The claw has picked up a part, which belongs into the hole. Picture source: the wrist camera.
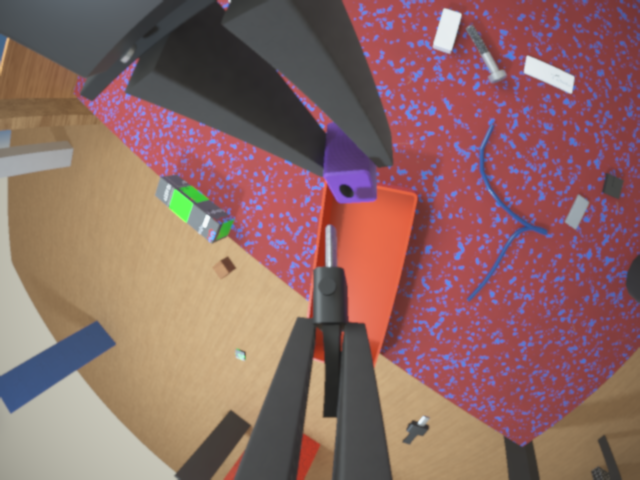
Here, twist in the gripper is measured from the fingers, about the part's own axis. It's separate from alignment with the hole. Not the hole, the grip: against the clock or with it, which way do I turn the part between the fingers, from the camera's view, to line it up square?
with

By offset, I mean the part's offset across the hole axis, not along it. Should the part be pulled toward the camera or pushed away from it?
pulled

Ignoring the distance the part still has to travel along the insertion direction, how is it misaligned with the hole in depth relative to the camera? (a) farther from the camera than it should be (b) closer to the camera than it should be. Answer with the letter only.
a

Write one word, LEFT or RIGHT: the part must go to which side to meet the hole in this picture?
RIGHT

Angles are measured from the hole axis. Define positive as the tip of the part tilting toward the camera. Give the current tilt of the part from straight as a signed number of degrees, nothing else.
-5.8

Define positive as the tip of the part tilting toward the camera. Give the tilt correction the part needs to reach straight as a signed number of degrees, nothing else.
5.8

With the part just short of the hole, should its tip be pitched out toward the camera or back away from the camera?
Out toward the camera

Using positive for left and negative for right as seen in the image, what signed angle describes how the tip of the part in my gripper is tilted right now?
4.0°

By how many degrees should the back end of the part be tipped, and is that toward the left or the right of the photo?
4.0°, toward the left.

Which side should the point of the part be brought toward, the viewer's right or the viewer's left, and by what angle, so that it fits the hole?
The viewer's right, 4.0°

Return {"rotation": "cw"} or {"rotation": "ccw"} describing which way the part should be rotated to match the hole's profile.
{"rotation": "ccw"}

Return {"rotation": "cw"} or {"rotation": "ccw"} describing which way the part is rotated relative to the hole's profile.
{"rotation": "cw"}

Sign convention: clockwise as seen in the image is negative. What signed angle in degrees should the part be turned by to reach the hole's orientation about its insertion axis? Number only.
8.7
